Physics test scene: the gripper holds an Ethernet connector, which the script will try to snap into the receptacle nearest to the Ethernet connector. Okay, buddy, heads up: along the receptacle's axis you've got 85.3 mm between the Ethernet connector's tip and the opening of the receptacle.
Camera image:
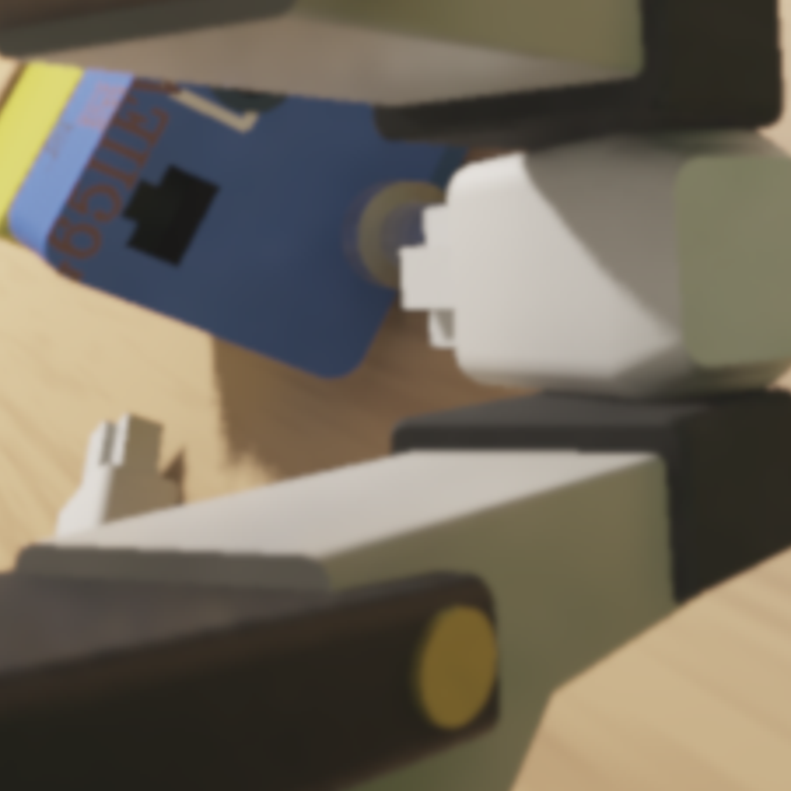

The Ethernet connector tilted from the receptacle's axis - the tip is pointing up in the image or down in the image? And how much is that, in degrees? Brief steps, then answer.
Tip at [464, 275]
30 mm back along its center line: [623, 266]
If it were straight, that would be at [632, 337]
The difference has a component of 71.0 px up in the image
At about 14.0 px/mm, that's 71.0 / 14.0 = 5.1 mm
Its rear end leans asin(5.1 / 30) = 10° that way, so its tip points down in the image
Answer: 10° down

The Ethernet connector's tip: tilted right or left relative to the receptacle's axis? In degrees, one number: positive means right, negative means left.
1

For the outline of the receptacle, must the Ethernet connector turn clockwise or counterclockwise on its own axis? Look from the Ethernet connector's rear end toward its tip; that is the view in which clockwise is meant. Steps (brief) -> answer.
Across its tip, its midline runs from [461, 209] to [468, 341]
Matched to the receptacle, that would run from [490, 215] to [438, 337]
So it's rolled about 27° counterclockwise
Answer: Clockwise

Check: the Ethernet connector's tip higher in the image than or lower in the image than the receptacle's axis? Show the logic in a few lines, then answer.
Tip at [464, 275], receptacle at [173, 215]
Gap along the axis ≈ 85.3 mm
Pushed straight in, it lands at [216, 183]
Its miss has a component of 29.2 px up in the image
Scale that way ≈ 7.41 px/mm
Offset = 29.2 / 7.41 = 3.9 mm
Answer: Higher

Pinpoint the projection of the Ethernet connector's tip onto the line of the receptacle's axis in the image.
[403, 328]
